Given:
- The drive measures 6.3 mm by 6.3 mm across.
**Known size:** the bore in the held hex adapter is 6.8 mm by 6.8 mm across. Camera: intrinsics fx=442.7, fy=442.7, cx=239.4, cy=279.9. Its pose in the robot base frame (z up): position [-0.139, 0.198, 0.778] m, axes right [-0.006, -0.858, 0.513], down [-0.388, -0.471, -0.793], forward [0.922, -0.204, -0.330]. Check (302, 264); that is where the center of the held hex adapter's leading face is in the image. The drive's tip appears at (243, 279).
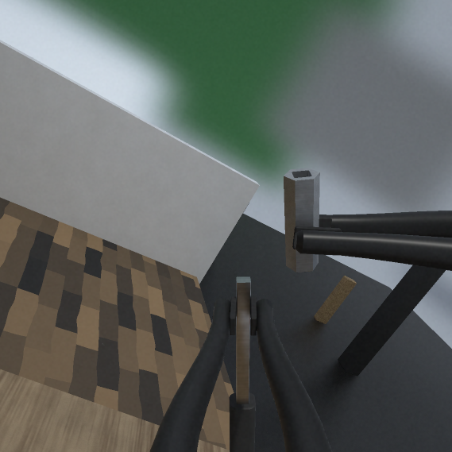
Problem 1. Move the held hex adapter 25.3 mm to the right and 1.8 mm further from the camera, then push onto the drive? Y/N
No. That move goes the wrong way. Swing the held hex adapter's rear end 4° to the right and 10° further from the camera, pivoting on its leading end. Move the held hex adapter 25.3 mm to the left and 1.8 mm further from the camera. Then guide it straight on.
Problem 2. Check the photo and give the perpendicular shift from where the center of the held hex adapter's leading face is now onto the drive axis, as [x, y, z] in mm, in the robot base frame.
[4.0, 21.6, -12.7]
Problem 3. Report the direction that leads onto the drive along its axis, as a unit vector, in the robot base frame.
[0.02, -0.51, -0.86]
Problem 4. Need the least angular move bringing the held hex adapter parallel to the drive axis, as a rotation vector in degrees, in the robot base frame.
[5, 8, -5]
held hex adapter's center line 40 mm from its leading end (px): (301, 175)
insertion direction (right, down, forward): [-0.01, 0.92, 0.40]
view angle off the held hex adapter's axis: 58°
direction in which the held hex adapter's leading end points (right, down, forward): [0.08, 0.83, 0.55]
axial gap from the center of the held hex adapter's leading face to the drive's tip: 8.7 mm
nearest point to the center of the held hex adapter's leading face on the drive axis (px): (243, 261)
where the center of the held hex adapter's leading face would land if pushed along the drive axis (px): (300, 283)
